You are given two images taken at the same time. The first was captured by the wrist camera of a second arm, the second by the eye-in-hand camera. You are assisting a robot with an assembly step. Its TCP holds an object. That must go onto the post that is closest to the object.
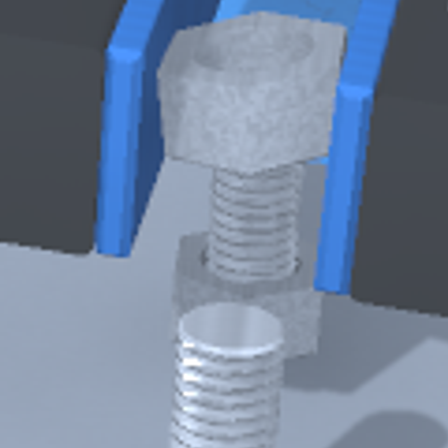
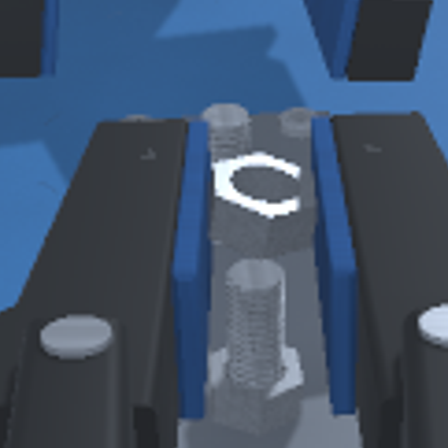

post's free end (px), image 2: (256, 273)
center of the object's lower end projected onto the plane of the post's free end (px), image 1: (247, 284)
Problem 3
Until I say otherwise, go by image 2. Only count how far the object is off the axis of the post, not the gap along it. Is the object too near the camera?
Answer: Yes
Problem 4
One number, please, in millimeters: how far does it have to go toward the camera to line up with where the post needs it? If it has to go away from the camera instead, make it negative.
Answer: -5 mm
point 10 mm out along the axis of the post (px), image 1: (245, 156)
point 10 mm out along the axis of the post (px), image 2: (256, 190)
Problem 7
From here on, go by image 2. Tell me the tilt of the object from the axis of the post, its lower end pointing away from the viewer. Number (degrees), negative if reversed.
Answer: 0
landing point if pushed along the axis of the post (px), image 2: (256, 303)
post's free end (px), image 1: (232, 326)
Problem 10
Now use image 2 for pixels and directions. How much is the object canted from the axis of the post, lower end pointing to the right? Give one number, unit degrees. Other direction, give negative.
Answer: -9
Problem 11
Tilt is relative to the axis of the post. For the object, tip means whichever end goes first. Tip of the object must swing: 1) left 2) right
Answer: 2
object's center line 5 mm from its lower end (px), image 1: (252, 50)
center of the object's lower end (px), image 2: (257, 228)
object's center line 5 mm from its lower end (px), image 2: (265, 184)
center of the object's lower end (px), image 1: (259, 136)
